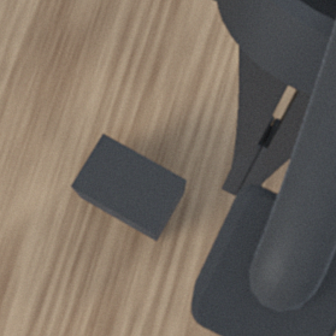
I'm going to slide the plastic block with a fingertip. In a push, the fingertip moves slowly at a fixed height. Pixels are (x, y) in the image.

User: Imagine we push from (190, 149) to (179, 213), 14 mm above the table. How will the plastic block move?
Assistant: It slides, and turns clockwise by about 30° (seen from above).
